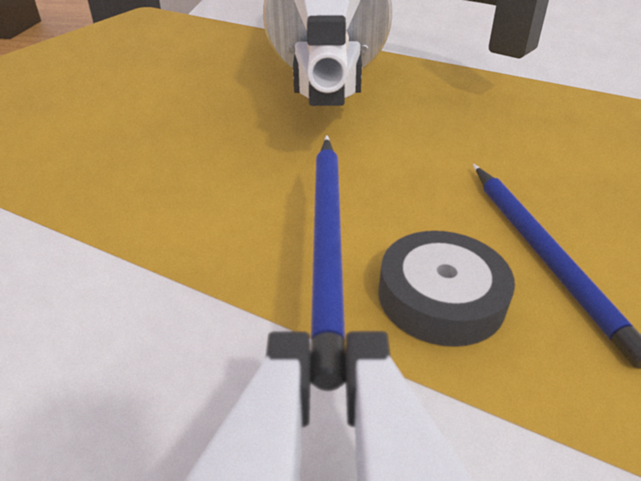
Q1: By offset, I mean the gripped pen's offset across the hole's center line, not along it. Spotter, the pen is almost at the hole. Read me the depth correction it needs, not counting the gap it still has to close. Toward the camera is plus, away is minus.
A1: +25.0 mm
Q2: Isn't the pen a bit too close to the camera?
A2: No
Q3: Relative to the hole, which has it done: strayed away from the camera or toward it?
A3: away
